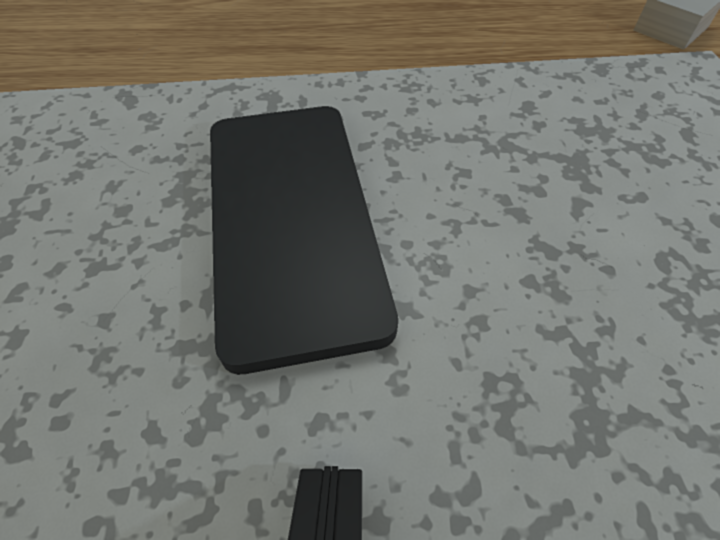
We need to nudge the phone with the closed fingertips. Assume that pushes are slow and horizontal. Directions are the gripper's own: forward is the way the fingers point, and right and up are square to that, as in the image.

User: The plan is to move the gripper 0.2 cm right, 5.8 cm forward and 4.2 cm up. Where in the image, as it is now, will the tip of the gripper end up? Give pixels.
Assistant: (343, 285)

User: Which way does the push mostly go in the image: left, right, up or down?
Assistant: up

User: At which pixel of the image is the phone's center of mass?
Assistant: (290, 215)

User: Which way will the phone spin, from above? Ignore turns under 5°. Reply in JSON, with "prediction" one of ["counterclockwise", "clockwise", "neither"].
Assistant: {"prediction": "counterclockwise"}

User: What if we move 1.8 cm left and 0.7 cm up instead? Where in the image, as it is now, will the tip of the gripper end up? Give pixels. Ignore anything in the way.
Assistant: (272, 459)
